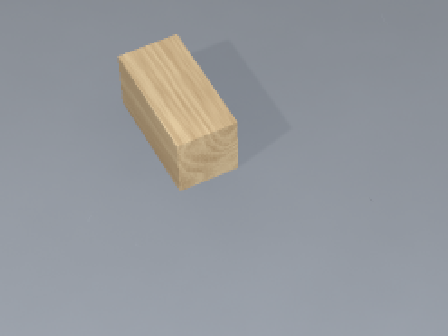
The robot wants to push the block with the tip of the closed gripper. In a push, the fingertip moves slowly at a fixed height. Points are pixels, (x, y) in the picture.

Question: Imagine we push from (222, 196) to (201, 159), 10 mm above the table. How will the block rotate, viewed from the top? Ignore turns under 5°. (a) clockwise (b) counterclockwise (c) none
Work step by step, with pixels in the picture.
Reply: In the picture, it goes mostly up.
The center of mass is at (178, 112). Projected to the push's height, it's at (178, 118).
The push's line passes through the center of mass.
Pushing up, through the center of mass, slides it with almost no turn.
Answer: c
